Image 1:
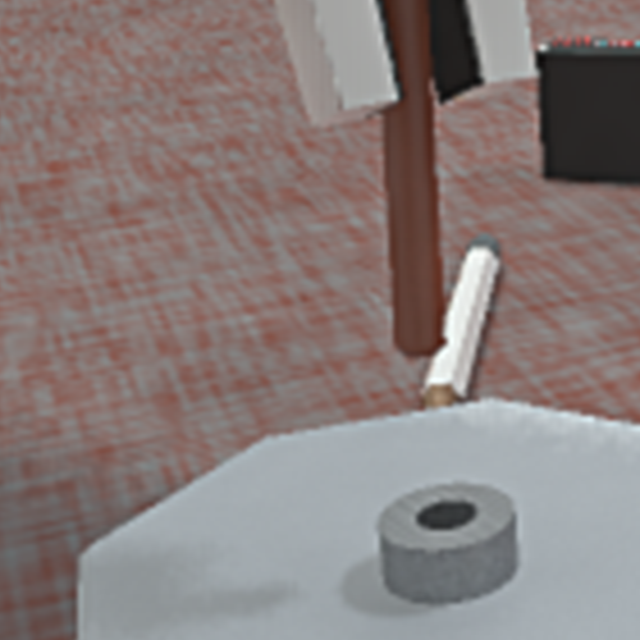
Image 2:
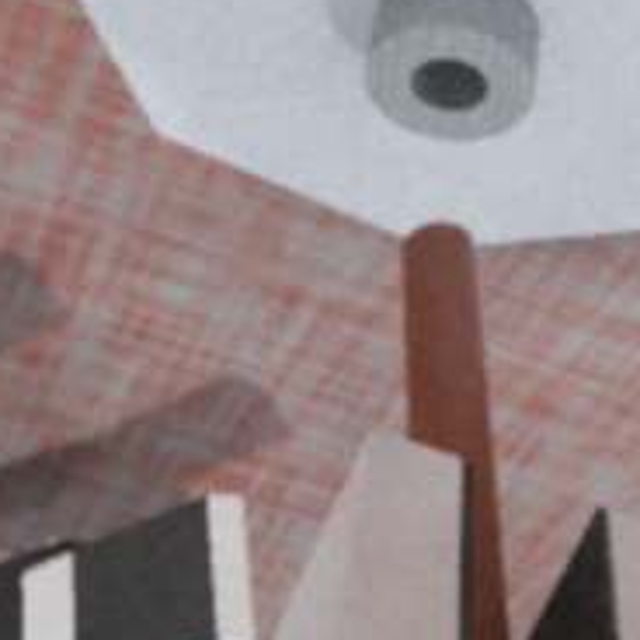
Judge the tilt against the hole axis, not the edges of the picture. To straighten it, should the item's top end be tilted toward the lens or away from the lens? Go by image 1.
Toward the lens, 13 degrees.

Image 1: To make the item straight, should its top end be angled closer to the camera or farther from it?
It should be angled closer to the camera.

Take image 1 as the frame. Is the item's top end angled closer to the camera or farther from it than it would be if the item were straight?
It's angled farther from the camera.

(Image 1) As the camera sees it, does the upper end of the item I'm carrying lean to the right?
Yes

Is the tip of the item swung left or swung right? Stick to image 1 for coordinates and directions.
It's swung left.

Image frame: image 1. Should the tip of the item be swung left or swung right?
It should be swung right.

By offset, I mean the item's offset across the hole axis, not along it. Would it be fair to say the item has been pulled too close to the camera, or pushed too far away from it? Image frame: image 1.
pushed

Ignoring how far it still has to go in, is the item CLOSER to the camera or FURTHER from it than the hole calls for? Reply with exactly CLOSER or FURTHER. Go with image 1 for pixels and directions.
FURTHER

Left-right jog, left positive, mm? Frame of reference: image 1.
-1.4 mm

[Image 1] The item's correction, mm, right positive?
1.4 mm

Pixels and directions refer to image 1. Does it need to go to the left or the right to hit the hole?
right
